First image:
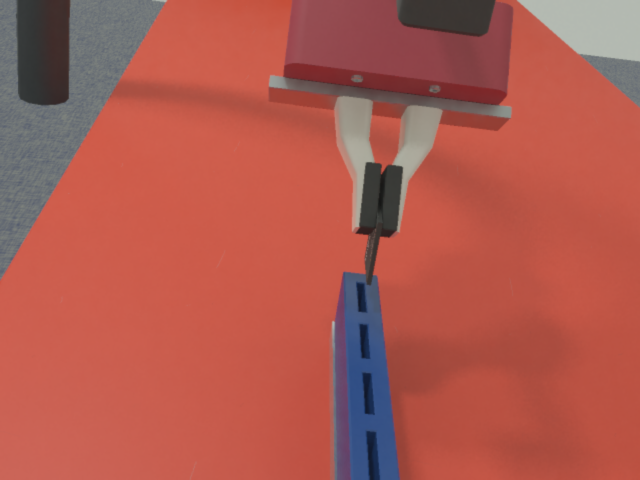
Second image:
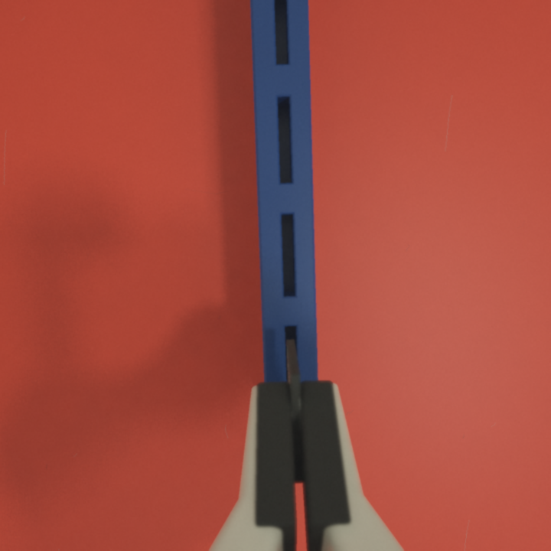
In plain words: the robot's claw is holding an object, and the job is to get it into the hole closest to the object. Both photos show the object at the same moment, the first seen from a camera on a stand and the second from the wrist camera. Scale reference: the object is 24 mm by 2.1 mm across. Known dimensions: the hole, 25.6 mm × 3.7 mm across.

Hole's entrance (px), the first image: (361,296)
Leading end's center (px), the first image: (367,271)
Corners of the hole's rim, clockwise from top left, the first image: (356,282), (364,282), (366,312), (358,311)
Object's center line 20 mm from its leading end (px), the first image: (374,233)
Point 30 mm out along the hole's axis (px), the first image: (372,240)
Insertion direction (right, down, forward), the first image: [-0.13, 0.87, 0.47]
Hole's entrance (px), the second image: (291,366)
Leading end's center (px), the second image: (291,380)
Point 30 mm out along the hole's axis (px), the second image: (296,401)
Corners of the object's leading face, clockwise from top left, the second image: (286,339), (294,339), (296,421), (289,421)
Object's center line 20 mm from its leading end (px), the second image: (294,408)
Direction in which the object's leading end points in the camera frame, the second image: [0.00, -0.09, 1.00]
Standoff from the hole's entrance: 14 mm
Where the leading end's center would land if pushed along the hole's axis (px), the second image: (290,366)
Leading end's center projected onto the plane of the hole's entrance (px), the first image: (362,296)
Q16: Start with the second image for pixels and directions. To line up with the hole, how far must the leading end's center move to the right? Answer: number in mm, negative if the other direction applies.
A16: +1
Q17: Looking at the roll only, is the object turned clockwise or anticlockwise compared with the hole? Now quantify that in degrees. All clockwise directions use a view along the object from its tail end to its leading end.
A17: 0.0°
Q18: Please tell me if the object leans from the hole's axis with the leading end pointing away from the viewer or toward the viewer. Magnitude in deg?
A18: 0.0°
